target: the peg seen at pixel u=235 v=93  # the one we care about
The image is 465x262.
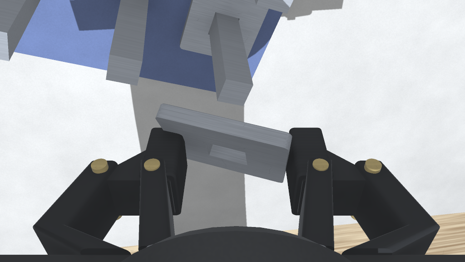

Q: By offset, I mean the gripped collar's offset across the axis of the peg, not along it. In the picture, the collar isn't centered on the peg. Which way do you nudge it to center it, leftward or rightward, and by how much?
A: Rightward, 4.7 mm

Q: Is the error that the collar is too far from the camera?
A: No

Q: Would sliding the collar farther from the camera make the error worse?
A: No

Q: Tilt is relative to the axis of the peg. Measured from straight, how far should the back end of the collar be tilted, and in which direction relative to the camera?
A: 23°, toward the camera

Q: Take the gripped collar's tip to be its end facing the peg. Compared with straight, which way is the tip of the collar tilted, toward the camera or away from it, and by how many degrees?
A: Toward the camera, 23°

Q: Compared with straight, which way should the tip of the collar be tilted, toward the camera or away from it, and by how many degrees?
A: Away from the camera, 23°

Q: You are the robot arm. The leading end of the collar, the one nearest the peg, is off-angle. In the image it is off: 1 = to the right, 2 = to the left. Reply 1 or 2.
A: 1

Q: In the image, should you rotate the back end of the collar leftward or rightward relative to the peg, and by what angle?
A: Rightward, 24°
